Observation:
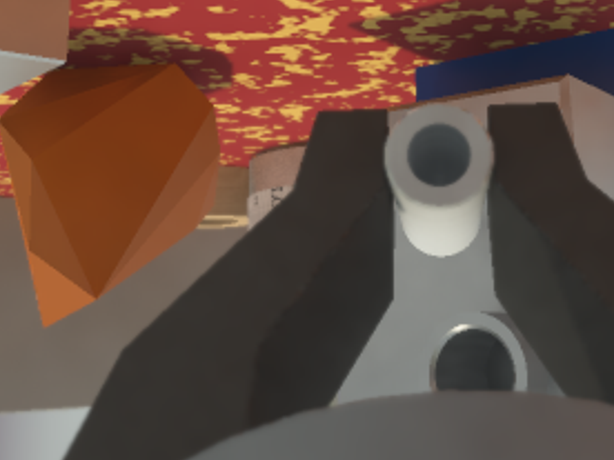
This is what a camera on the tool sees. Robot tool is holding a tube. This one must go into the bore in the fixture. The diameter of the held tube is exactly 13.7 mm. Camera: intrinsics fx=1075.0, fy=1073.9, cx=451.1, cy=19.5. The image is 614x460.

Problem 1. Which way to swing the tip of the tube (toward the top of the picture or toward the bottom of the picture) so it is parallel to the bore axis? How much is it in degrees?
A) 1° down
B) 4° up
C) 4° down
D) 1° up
B
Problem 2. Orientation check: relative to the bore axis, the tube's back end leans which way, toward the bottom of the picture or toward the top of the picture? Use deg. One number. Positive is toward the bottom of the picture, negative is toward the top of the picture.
-4
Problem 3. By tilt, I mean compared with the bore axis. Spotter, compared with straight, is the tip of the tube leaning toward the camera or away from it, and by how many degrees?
Away from the camera, 30°
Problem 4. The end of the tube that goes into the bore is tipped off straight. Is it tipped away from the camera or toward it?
away
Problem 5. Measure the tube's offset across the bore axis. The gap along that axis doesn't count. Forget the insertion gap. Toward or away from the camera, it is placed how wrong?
Too far away from the camera
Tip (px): [441, 216]
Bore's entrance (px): [471, 375]
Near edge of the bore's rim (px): [511, 379]
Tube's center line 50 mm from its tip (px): [439, 160]
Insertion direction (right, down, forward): [0.49, 0.24, 0.84]
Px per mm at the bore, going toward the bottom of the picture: 6.2
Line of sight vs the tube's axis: 8°
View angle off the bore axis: 29°
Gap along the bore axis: 5.6 mm
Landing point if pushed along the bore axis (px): [457, 218]
